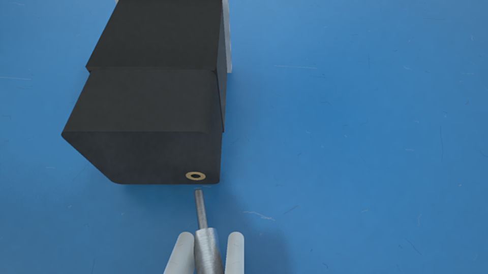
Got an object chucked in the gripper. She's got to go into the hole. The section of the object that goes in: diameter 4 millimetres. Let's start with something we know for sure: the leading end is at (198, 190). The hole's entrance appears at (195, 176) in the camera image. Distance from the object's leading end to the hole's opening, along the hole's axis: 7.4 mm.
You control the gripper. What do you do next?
Swing the object's back end 13 degrees to the left and 7 degrees further from the camera, pivoting on its leading end. Move the object 1.7 mm to the left and 1.7 mm further from the camera. Then slide it straight in.
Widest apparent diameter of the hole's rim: 10 px
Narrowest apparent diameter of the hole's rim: 4 px
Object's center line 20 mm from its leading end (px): (205, 238)
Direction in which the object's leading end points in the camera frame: [-0.24, -0.77, 0.59]
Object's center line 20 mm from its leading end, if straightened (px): (192, 240)
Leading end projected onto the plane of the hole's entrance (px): (199, 174)
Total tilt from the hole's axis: 15 degrees
